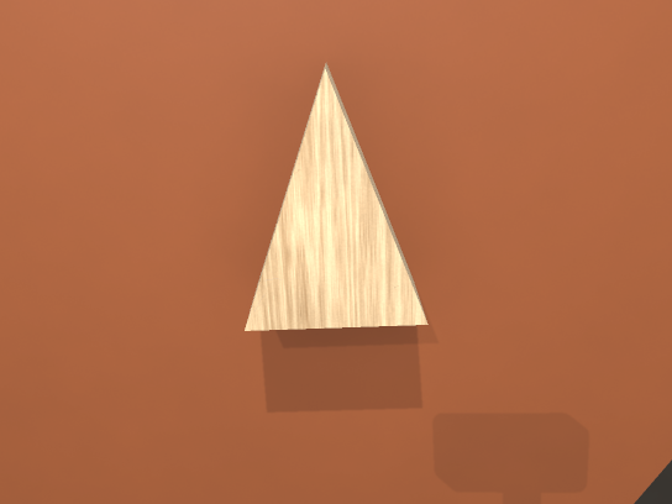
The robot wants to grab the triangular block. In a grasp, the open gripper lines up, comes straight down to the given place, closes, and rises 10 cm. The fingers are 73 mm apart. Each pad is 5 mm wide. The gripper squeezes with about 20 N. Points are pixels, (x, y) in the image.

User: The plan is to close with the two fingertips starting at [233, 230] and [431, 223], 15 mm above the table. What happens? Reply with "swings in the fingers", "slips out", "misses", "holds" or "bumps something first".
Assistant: holds
